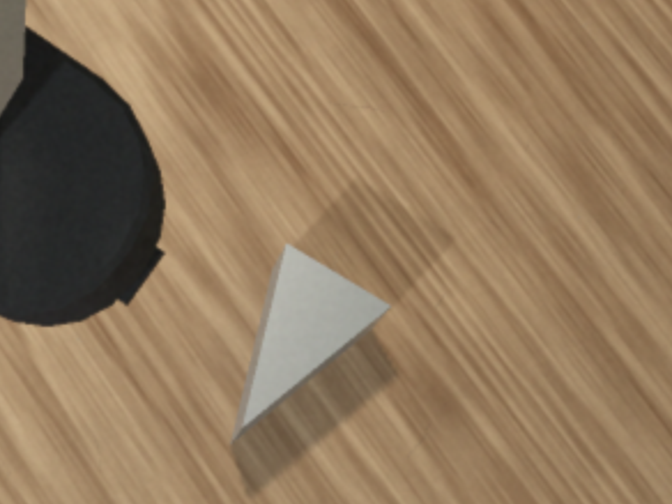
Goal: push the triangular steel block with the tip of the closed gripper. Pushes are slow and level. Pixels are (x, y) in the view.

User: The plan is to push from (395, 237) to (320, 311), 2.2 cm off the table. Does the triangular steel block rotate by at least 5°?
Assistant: No.
